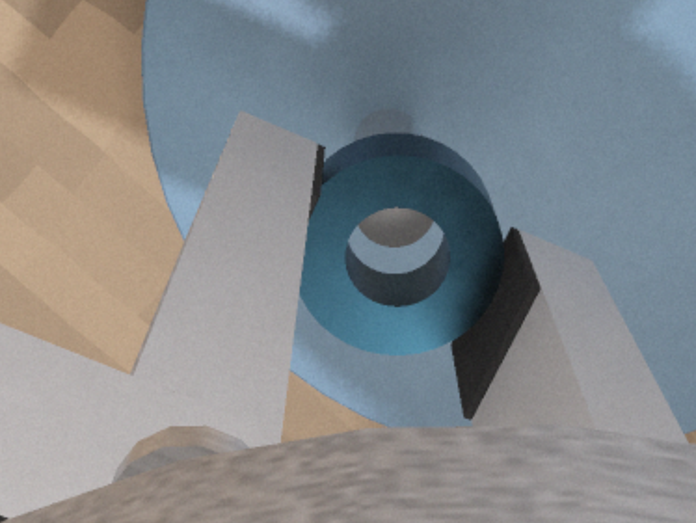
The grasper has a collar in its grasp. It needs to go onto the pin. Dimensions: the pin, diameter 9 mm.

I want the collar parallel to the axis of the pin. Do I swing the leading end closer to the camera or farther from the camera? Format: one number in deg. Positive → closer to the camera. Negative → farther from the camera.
0
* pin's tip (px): (394, 208)
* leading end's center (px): (394, 227)
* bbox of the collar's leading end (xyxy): [296, 132, 493, 319]
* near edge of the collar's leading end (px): (386, 132)
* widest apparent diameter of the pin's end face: 82 px
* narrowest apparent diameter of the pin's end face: 77 px
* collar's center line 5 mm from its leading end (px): (396, 243)
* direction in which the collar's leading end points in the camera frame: [0.02, -0.28, 0.96]
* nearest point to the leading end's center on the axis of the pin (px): (396, 223)
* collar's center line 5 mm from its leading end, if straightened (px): (396, 244)
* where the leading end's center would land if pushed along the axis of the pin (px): (393, 213)
